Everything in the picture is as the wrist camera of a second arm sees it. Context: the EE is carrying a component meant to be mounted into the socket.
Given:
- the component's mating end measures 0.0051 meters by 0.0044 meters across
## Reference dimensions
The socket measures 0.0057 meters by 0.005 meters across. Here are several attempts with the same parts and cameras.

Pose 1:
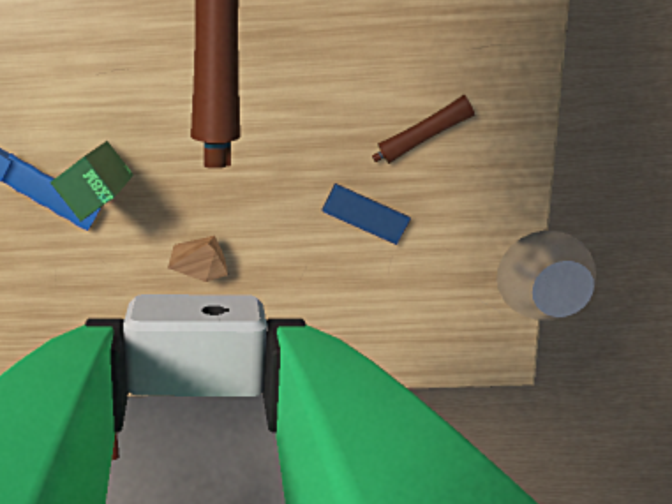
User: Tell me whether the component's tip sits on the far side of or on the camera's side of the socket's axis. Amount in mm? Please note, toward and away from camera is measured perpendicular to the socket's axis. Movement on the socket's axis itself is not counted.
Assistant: 0 mm
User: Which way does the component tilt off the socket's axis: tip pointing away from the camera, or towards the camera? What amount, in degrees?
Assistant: 0°
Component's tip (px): (215, 166)

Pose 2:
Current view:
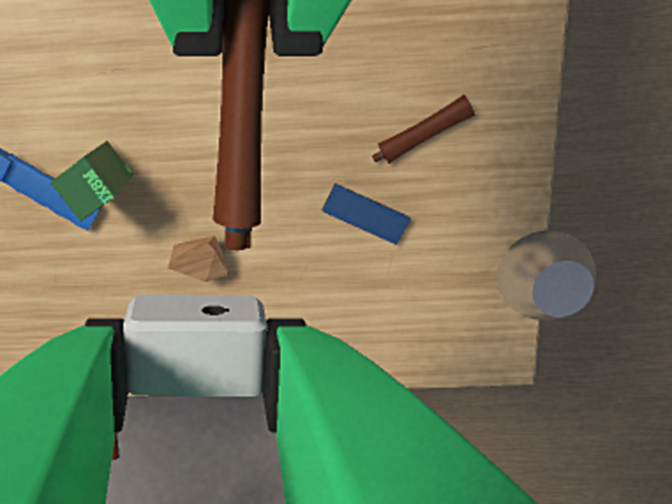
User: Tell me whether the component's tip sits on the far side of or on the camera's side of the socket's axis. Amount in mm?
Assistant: 1 mm to the camera's side
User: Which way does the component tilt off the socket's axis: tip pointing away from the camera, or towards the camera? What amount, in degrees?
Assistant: 2° towards
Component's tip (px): (235, 247)

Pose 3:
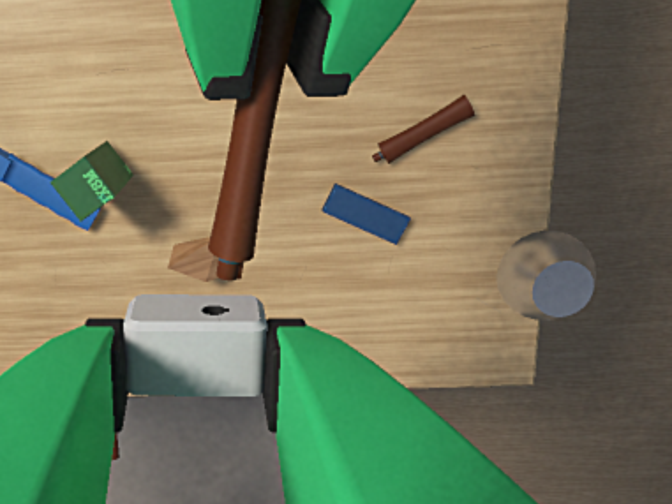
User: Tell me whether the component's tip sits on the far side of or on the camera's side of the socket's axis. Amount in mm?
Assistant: 2 mm to the far side
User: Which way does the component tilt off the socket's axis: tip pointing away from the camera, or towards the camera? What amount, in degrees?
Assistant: 1° towards
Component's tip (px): (226, 276)

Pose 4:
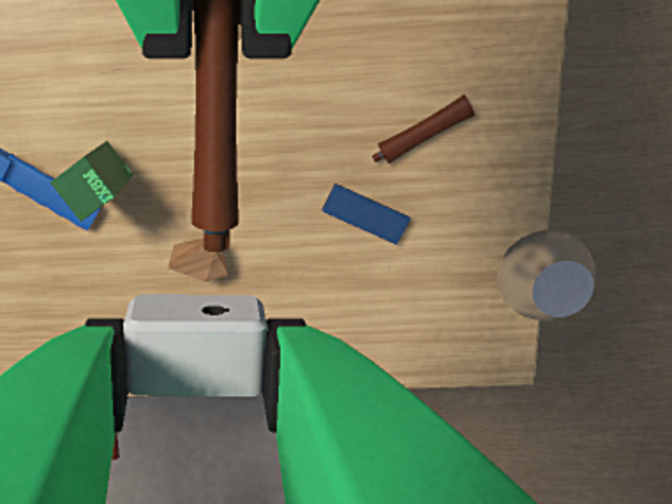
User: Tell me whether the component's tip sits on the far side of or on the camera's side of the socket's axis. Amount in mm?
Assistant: 0 mm
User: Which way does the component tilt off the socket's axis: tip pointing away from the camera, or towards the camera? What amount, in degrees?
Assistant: 0°
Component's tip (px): (214, 248)

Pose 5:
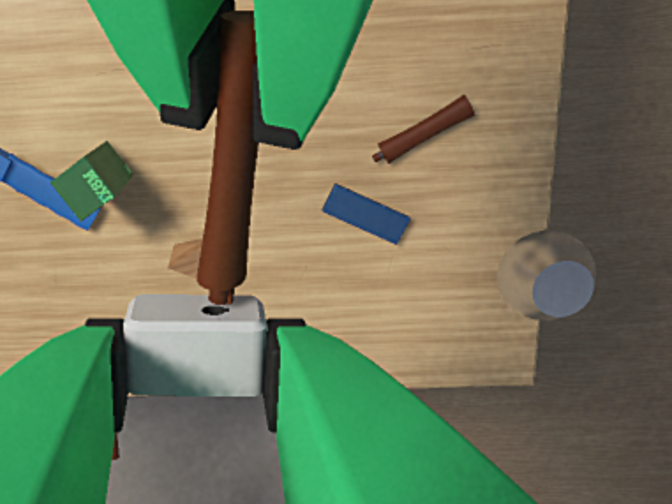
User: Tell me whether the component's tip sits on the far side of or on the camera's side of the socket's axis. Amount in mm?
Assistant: 1 mm to the far side
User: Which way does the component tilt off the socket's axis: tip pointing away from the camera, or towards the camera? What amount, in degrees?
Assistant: 9° away
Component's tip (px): (218, 299)

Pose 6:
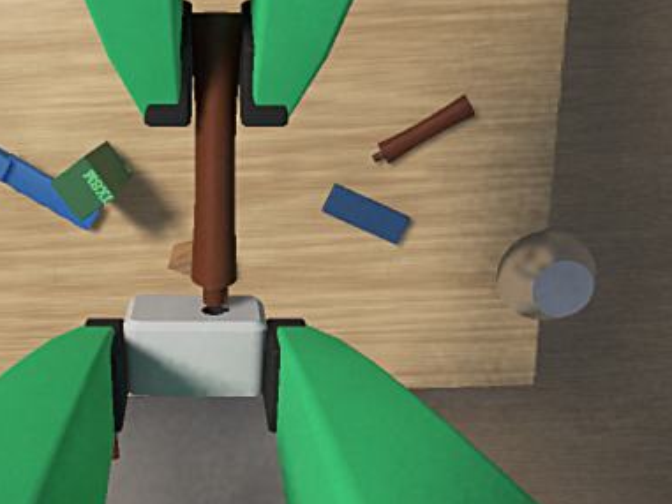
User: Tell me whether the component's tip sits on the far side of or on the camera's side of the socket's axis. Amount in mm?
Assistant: 0 mm
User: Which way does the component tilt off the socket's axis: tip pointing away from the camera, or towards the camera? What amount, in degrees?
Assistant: 0°
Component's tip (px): (213, 302)

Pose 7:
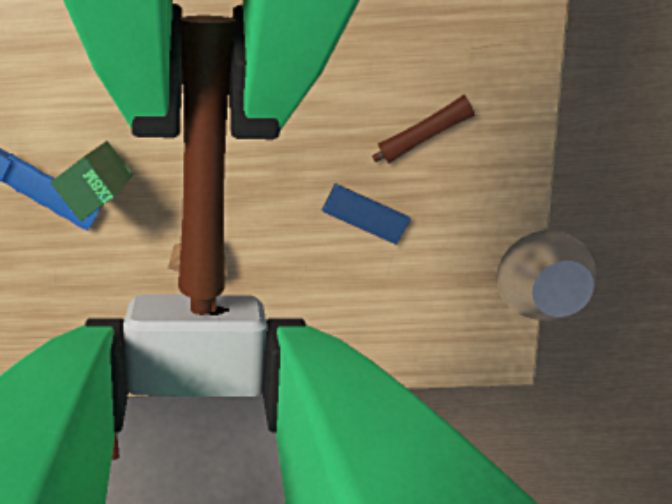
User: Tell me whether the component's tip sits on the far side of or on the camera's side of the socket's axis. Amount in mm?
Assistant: 2 mm to the camera's side
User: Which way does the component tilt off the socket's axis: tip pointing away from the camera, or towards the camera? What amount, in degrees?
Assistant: 4° away
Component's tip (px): (201, 310)

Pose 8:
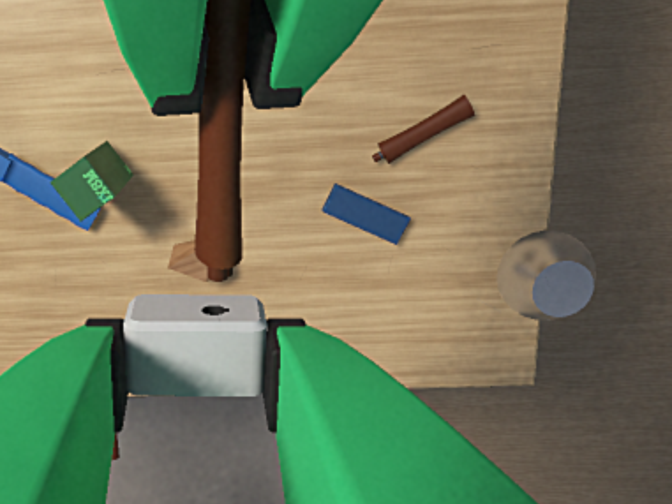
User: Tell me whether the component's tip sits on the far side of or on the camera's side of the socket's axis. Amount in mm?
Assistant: 1 mm to the far side
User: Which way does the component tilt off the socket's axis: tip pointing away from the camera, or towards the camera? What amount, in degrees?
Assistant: 11° away
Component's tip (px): (218, 276)
